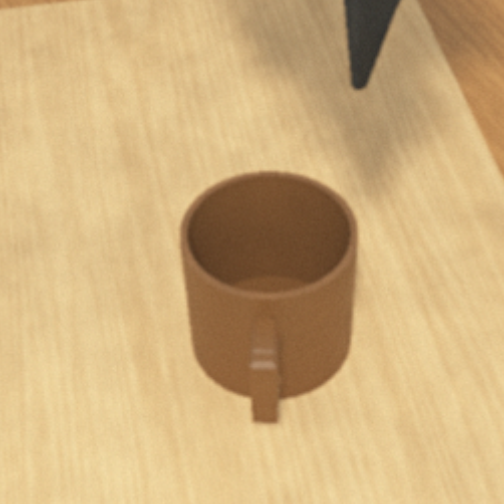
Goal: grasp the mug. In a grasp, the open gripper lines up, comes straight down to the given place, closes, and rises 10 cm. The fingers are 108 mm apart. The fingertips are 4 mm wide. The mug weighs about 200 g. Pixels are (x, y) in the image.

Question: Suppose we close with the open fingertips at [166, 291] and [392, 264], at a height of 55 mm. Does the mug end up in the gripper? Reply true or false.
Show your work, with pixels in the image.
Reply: Way in: clear.
The fingers overlap it by 21 mm from their tips.
Width at the pads: 79 mm
Once gripped, the pads press on it about 10° from head-on.
Weight: about 200 g
Center of mass: [270, 304], 7 mm horizontally from the middle of where it's gripped
The pads can hold that.
Answer: true
